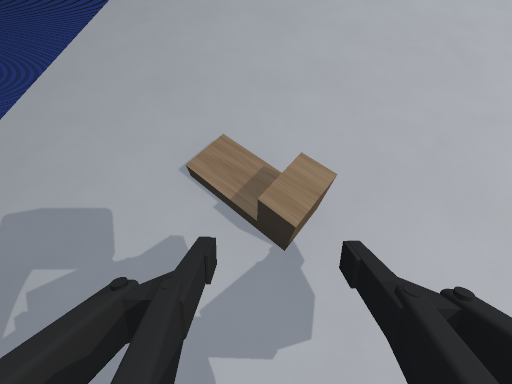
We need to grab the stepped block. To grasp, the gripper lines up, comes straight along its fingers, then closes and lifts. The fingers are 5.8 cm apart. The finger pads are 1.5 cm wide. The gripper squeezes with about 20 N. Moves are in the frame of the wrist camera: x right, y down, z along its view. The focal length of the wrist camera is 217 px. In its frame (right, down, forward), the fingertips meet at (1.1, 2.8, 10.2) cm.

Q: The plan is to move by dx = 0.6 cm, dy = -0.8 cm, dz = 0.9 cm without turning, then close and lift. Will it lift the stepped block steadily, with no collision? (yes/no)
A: no

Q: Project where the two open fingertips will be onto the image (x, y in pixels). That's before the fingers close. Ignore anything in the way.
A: (231, 229) and (345, 232)

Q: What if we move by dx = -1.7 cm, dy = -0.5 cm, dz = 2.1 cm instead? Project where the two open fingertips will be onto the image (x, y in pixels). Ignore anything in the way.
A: (193, 232) and (295, 234)

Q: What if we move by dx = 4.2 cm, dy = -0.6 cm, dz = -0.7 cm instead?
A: (308, 240) and (441, 243)

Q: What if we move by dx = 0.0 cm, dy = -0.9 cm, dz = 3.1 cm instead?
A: (225, 222) and (320, 225)

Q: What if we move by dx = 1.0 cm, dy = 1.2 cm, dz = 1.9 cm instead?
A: (241, 263) and (345, 266)

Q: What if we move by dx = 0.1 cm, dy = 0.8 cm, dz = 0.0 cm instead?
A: (218, 268) and (342, 272)
